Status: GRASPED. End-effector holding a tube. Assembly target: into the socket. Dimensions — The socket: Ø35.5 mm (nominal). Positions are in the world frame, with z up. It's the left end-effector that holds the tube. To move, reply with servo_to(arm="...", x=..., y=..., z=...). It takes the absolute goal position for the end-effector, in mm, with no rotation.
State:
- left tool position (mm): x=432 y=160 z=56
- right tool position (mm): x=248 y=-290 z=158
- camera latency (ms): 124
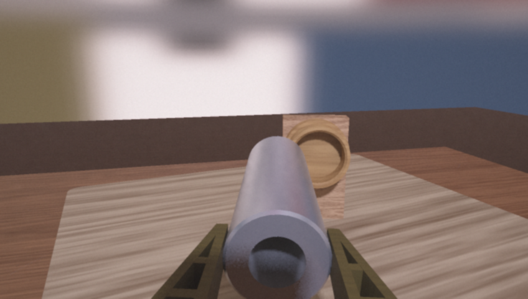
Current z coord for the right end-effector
158
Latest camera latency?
124 ms
